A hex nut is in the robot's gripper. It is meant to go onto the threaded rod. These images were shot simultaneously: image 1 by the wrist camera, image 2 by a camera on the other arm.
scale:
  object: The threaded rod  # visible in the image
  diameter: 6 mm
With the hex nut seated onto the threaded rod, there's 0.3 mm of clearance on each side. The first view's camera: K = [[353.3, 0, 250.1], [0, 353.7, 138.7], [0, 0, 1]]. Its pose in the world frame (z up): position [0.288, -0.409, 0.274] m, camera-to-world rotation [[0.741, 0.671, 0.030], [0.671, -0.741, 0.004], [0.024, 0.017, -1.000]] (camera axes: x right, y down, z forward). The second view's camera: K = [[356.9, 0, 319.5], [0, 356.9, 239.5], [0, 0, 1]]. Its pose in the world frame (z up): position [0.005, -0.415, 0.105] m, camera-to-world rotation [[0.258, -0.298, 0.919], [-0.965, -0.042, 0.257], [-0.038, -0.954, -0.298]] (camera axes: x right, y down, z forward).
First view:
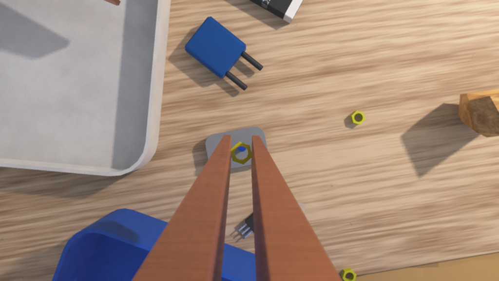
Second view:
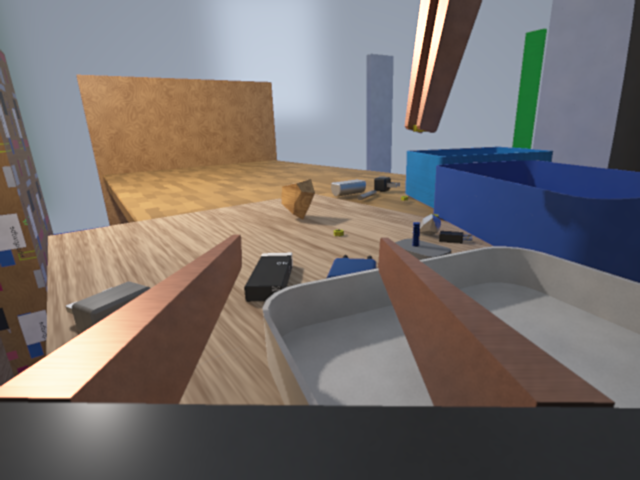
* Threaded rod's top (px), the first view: (242, 147)
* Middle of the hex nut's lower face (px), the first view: (241, 152)
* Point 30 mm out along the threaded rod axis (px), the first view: (242, 149)
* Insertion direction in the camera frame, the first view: [-0.02, -0.02, 1.00]
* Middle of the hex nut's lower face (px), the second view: (420, 131)
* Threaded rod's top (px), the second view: (416, 222)
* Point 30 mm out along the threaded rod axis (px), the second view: (418, 185)
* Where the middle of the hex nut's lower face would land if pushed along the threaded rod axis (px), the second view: (416, 222)
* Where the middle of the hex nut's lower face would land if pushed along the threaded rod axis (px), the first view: (241, 147)

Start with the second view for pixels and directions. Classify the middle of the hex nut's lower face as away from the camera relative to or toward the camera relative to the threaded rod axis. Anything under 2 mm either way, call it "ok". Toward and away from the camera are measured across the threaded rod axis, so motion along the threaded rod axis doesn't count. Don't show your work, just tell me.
ok

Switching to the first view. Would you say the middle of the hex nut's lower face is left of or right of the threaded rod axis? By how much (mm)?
Left, 0.4 mm
